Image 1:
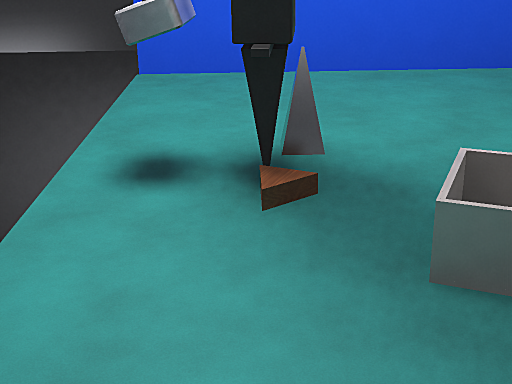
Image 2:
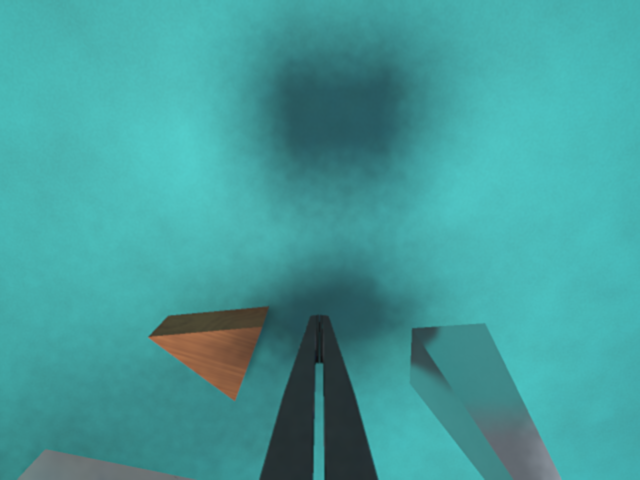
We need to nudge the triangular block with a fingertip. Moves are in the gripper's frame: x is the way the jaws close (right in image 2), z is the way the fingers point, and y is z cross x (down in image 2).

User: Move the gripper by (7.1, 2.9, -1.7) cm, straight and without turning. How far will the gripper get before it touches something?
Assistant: About 4.9 cm

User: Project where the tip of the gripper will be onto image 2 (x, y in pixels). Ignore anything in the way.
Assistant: (487, 402)

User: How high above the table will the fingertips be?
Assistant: 2.2 cm
